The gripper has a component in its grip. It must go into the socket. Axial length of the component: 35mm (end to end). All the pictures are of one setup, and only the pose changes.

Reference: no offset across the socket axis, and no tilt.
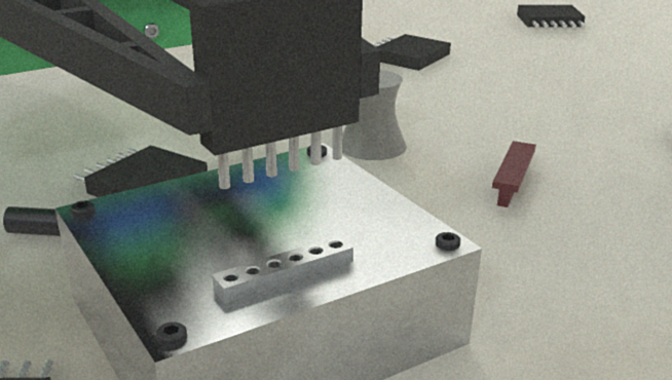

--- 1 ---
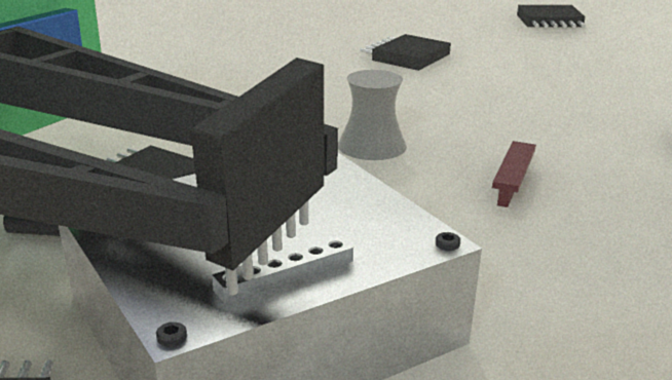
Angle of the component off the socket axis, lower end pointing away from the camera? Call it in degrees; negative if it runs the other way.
+7

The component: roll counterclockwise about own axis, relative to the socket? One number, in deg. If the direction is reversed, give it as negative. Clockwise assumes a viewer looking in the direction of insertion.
+28

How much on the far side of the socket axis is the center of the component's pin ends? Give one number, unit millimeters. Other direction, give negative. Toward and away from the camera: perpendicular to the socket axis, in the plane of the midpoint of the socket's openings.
-8.8

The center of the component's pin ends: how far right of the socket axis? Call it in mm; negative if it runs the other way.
-3.0
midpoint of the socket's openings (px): [285, 260]
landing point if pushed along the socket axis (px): [271, 283]

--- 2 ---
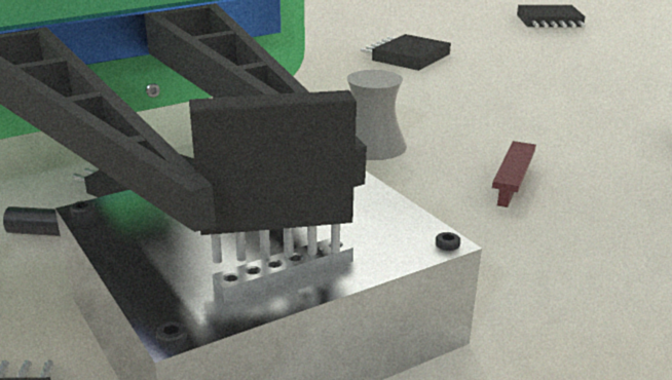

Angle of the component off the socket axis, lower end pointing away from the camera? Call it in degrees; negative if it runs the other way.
0

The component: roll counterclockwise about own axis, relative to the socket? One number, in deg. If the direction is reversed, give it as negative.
-21

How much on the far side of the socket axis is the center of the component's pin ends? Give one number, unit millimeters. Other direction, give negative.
+1.6

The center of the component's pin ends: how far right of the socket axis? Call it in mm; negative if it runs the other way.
-1.7
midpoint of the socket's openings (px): [285, 260]
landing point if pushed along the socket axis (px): [277, 256]
